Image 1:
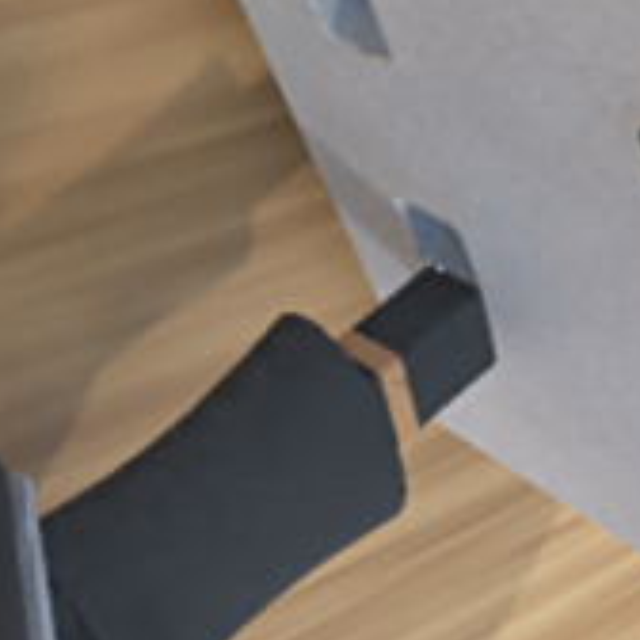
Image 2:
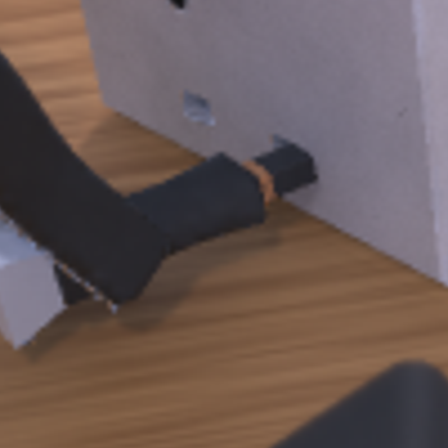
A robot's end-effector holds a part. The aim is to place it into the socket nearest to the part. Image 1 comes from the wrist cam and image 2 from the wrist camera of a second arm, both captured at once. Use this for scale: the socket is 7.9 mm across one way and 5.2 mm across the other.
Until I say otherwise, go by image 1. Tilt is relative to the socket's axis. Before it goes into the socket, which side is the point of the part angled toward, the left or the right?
It's angled toward the right.
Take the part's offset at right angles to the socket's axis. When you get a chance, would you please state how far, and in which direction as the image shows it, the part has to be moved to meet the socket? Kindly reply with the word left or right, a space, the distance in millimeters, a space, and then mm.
left 4.2 mm
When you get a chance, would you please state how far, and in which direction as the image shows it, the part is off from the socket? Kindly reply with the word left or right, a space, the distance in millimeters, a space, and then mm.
right 4.2 mm
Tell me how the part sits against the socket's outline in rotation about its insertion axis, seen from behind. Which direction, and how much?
Counterclockwise, 7.0 degrees
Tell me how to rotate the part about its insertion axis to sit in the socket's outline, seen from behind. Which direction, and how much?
Clockwise, 7.0 degrees
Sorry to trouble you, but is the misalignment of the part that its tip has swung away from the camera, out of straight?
Yes
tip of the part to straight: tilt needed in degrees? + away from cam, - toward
-10.0°
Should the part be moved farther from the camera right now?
No
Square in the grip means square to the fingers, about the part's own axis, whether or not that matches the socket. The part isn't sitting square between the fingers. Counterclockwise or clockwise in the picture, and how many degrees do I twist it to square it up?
Counterclockwise, 14.4°
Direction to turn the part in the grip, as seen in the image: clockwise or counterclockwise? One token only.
counterclockwise
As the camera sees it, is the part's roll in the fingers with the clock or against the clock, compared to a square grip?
with the clock
